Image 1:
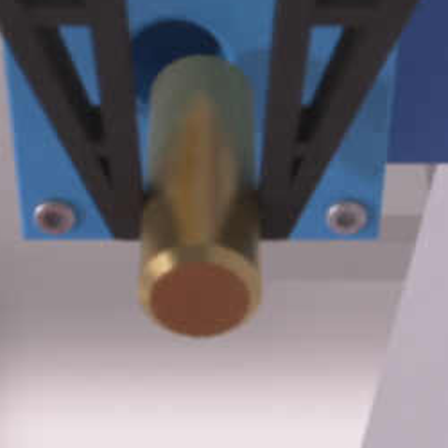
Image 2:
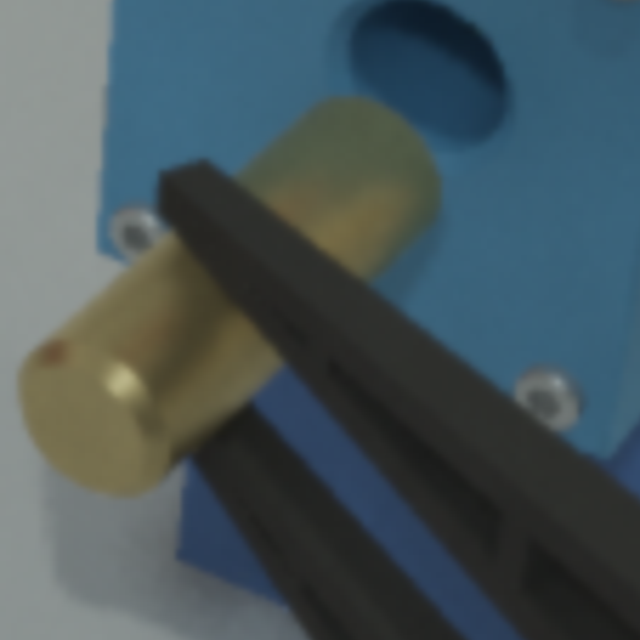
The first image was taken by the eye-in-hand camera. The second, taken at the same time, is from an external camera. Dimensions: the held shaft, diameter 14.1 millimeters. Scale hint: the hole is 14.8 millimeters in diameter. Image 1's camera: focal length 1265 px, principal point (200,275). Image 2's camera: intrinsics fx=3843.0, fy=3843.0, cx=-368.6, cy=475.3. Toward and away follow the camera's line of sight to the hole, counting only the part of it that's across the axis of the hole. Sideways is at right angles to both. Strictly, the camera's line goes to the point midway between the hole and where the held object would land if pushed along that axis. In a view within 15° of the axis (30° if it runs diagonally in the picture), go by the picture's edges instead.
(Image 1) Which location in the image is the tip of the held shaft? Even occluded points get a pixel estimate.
(201,95)
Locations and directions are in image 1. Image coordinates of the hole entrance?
(174,71)
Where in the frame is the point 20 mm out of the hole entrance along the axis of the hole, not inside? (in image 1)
(172,145)
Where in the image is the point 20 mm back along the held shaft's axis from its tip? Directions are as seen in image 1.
(200,180)
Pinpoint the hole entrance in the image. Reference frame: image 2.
(418,84)
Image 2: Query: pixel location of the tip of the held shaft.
(375,163)
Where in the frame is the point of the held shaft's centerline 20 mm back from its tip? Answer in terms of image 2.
(244,282)
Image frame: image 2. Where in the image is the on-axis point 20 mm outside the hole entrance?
(300,206)
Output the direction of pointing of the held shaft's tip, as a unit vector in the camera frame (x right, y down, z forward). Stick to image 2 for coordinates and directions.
[0.64, -0.52, 0.57]
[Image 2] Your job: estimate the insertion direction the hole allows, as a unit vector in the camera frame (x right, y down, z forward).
[0.59, -0.55, 0.59]
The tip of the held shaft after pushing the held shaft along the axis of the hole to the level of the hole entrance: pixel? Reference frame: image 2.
(415,121)
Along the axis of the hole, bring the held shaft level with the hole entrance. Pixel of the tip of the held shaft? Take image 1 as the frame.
(201,71)
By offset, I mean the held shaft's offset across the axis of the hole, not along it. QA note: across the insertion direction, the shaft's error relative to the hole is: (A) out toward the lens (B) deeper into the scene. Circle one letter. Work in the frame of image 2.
B
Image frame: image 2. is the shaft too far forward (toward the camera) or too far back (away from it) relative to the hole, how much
too far back, 3.3 mm
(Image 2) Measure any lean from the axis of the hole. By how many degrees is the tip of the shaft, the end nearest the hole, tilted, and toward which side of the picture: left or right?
3° to the right
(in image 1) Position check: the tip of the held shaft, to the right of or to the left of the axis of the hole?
Right
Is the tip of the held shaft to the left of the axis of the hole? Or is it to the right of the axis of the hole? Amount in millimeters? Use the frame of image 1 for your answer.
3.8 mm right
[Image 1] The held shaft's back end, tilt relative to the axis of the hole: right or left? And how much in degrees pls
0°
